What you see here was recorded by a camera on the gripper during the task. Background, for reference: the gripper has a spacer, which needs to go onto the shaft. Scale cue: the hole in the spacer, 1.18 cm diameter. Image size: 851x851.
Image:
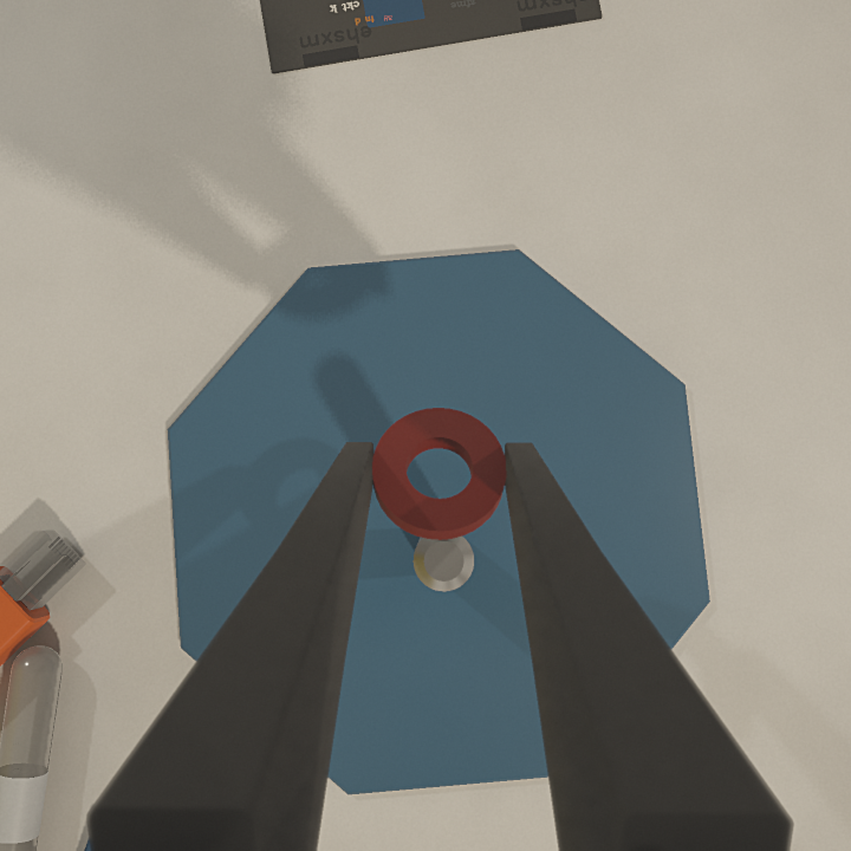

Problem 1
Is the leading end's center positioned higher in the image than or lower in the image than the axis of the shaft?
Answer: higher

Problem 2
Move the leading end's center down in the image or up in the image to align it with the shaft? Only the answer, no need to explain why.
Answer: down

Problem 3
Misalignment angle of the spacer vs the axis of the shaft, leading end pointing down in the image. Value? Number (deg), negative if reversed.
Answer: 21

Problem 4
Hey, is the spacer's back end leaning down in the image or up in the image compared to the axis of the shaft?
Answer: up

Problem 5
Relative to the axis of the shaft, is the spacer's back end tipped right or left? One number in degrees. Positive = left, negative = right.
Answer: -1

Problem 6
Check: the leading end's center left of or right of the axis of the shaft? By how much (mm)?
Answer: 1 mm left

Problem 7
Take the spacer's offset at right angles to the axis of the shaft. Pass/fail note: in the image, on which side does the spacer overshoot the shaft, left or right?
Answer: Left
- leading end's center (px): (438, 478)
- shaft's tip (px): (443, 561)
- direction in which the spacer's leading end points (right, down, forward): [-0.02, 0.44, 0.90]
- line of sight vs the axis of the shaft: 3 degrees

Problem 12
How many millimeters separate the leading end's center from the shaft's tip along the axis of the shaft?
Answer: Can't tell exactly from nearly end-on: probably 0 to 18 mm. A look from the side would help.
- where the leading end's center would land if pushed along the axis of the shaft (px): (438, 478)
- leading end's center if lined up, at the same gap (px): (444, 562)
